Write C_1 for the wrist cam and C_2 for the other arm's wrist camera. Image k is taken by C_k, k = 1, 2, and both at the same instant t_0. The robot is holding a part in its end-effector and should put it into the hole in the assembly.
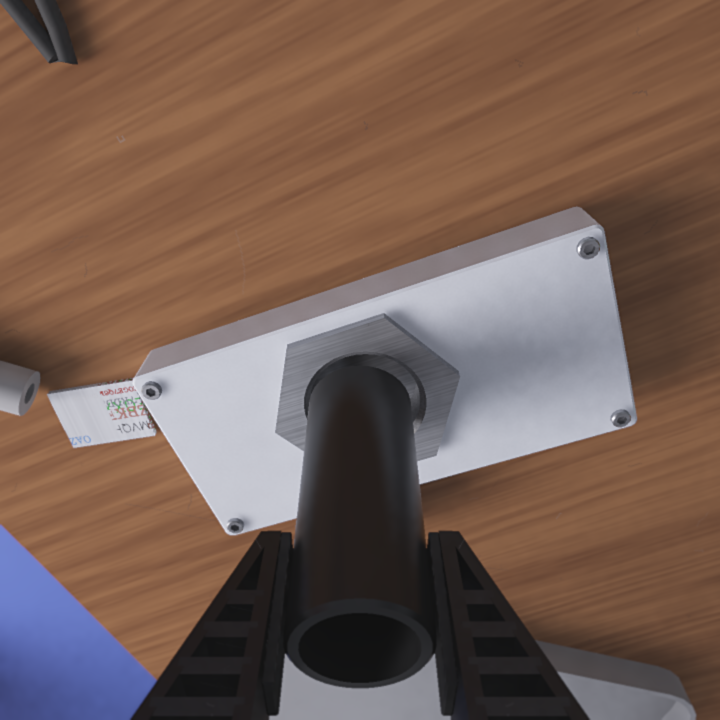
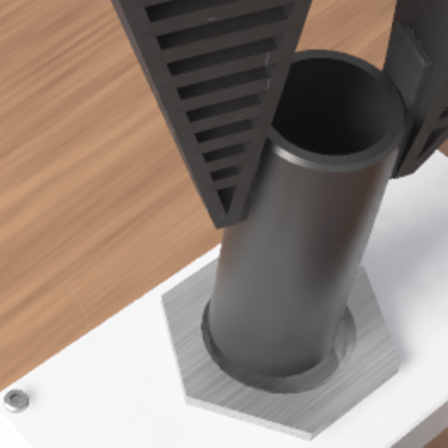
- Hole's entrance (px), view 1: (365, 405)
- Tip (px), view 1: (360, 407)
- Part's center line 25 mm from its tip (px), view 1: (360, 462)
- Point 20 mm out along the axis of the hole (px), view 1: (365, 443)
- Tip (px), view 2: (272, 321)
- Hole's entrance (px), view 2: (278, 329)
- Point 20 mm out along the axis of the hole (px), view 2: (287, 279)
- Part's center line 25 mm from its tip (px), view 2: (286, 265)
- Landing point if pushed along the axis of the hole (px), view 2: (271, 327)
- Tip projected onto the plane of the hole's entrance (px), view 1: (360, 403)

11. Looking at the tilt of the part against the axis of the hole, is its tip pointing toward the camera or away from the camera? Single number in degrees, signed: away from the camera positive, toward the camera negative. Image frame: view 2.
4

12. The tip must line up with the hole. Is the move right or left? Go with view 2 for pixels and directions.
Right

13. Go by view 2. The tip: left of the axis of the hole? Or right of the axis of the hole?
Left

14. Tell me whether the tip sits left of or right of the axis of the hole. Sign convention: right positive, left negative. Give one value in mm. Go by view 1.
-1.6

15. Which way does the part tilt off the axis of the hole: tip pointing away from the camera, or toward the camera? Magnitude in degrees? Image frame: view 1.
5° toward

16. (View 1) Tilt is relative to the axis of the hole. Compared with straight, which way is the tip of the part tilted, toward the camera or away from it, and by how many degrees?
Toward the camera, 5°
